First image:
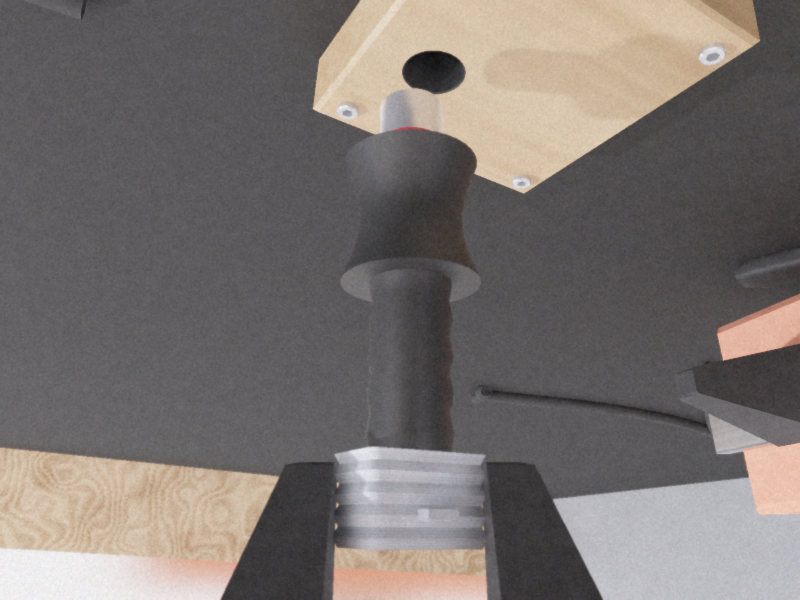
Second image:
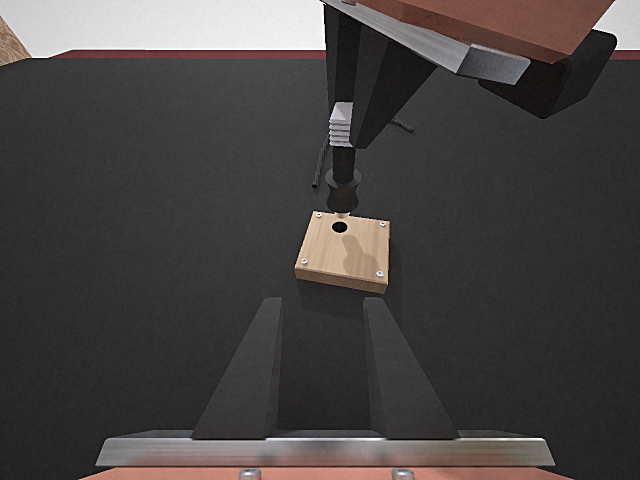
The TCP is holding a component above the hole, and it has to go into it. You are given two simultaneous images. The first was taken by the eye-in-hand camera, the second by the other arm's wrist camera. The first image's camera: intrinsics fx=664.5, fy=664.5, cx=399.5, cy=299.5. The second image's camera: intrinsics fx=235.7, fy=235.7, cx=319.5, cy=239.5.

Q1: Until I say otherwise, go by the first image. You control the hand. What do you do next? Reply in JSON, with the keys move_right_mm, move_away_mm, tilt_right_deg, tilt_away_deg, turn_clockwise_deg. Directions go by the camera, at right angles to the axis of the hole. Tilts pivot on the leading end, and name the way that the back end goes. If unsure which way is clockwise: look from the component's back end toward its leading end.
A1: {"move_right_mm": 3.8, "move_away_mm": 2.7, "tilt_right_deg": -3, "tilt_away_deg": -3, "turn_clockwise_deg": 0}
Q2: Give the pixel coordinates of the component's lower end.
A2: [411, 106]
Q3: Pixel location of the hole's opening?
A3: [433, 73]
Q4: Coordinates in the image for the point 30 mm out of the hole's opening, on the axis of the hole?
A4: [427, 213]
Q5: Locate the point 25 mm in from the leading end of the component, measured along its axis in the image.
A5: [410, 234]
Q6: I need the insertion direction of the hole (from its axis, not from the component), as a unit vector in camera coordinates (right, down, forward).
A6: [0.06, -0.93, 0.37]
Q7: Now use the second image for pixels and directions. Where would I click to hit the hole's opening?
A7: [339, 227]
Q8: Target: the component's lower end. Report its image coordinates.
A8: [341, 213]
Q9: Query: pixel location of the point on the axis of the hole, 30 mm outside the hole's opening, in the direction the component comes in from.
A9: [342, 196]
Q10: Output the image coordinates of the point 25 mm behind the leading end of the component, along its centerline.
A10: [342, 187]
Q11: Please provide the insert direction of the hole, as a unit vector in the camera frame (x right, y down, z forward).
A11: [0.01, 0.64, 0.76]
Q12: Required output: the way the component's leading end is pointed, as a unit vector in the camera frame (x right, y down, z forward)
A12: [0.05, 0.60, 0.80]
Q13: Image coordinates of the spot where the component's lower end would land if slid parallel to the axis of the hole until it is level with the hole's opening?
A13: [341, 222]
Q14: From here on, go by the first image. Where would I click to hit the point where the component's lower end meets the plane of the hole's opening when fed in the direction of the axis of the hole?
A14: [414, 62]
